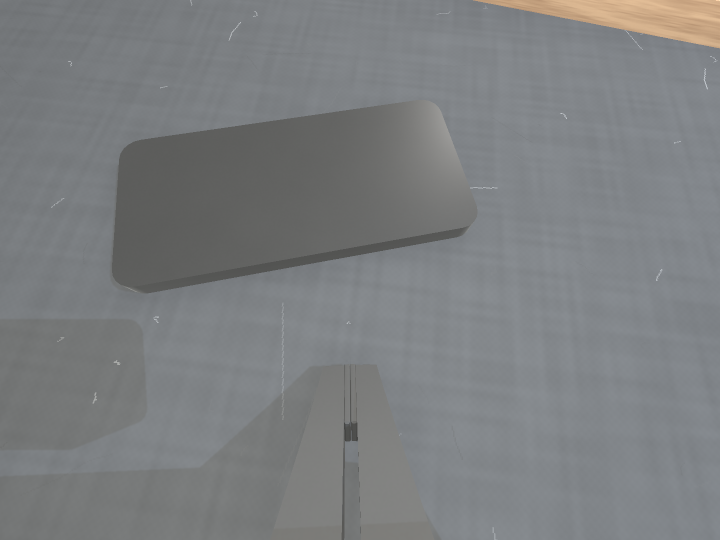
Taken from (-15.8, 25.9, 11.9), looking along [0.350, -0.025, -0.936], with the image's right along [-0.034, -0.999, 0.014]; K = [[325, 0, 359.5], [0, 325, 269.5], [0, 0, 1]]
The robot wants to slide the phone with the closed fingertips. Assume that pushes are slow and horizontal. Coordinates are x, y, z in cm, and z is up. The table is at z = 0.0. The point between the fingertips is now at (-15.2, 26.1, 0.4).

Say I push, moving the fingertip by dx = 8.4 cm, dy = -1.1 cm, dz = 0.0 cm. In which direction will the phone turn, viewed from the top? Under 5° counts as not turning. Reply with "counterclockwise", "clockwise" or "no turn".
counterclockwise

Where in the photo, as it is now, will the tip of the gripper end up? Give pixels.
(372, 165)

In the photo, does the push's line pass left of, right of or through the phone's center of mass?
Right of it

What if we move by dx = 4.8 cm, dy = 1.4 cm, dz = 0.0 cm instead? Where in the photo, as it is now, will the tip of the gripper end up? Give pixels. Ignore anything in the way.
(310, 244)

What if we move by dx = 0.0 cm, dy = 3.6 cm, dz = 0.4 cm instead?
(238, 375)

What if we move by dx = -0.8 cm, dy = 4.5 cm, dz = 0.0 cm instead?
(213, 401)
